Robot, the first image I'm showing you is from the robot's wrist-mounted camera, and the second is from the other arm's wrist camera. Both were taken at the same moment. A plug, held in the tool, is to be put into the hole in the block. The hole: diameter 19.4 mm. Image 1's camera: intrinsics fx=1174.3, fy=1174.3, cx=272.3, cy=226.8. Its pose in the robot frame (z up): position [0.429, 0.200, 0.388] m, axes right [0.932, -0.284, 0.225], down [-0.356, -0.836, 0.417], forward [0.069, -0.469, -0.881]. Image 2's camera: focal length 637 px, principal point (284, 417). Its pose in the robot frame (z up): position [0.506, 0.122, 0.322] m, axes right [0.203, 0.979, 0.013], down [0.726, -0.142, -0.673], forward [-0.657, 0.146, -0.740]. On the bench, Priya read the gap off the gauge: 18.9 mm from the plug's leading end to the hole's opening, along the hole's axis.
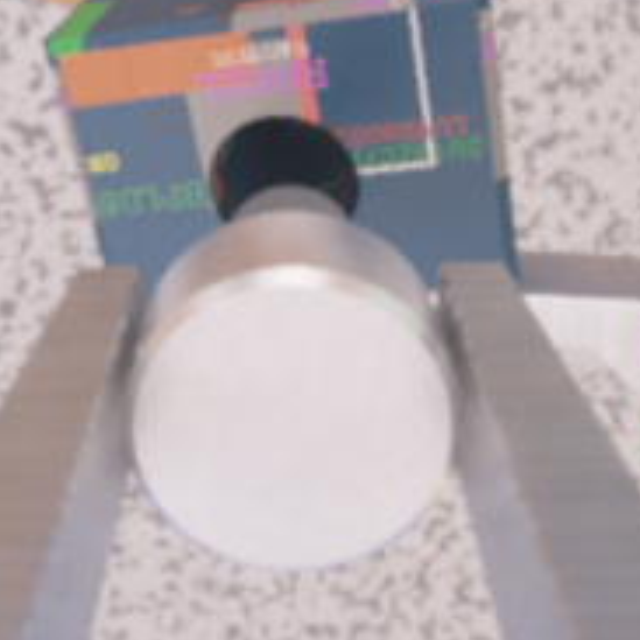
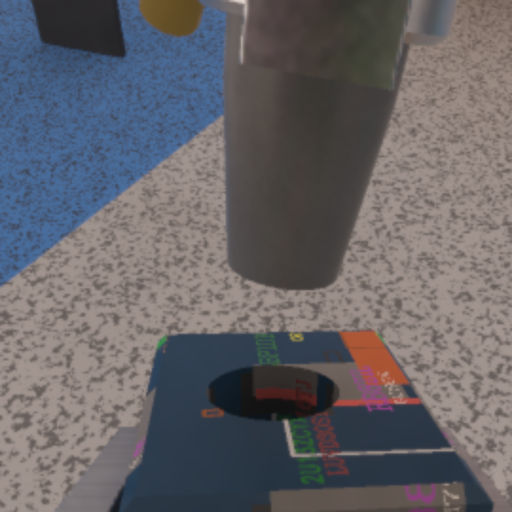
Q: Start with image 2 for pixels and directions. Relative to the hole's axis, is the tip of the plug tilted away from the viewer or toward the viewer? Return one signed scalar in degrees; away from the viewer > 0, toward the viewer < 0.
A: 8

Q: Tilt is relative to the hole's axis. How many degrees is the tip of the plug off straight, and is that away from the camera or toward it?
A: 8°, away from the camera

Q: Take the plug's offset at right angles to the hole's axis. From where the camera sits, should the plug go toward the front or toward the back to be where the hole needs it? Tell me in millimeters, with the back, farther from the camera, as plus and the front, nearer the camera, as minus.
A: +3.2 mm

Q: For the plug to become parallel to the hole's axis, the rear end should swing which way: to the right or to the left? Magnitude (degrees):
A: 8° left

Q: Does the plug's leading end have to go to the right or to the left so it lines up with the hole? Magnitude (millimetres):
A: 1.2 mm left

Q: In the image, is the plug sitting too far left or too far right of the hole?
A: Right
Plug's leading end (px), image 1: (289, 247)
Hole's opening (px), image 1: (283, 186)
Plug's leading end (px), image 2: (282, 266)
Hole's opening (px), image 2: (273, 390)
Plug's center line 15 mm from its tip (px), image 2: (301, 142)
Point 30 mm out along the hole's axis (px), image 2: (274, 170)
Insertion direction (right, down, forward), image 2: [-0.01, 0.89, 0.45]
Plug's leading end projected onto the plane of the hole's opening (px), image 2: (281, 399)
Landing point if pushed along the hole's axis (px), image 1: (308, 177)
